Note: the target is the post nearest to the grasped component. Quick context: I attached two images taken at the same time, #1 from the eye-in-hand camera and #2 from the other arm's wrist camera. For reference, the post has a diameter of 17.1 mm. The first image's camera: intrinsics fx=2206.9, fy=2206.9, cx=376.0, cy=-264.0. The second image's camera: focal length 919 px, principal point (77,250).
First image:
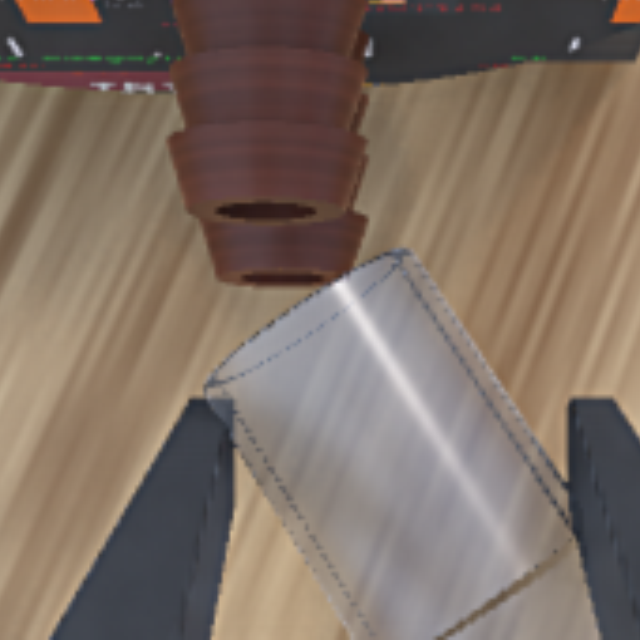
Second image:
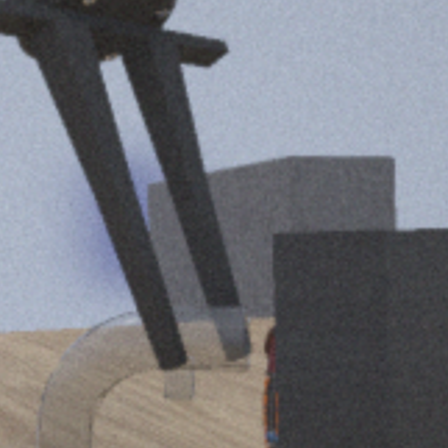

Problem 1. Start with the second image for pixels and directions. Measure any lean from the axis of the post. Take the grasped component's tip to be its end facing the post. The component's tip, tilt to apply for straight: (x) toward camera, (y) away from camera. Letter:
x
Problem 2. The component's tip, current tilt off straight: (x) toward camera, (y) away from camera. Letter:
y
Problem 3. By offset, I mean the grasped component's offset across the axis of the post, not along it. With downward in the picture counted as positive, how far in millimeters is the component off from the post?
-1.4 mm
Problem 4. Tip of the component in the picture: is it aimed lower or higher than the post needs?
higher
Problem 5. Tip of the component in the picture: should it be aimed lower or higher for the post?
lower
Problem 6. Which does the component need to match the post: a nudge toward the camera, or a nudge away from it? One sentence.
It needs a nudge away from the camera.
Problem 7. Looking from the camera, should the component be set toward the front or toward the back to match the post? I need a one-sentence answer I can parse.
It should be set toward the back.
